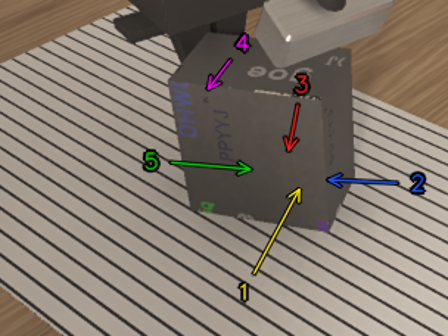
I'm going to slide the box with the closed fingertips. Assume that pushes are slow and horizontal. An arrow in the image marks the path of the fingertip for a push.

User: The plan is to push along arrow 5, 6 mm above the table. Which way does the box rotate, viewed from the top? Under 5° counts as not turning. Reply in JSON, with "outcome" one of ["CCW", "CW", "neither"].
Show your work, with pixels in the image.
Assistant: The push goes from (170, 162) to (250, 169).
In the image, it goes mostly right.
The center of mass is at (268, 132). Projected to the push's height, it's at (273, 184).
The push's line passes above the center of mass.
Pushing right, above the center of mass, turns it clockwise.
Answer: {"outcome": "CW"}
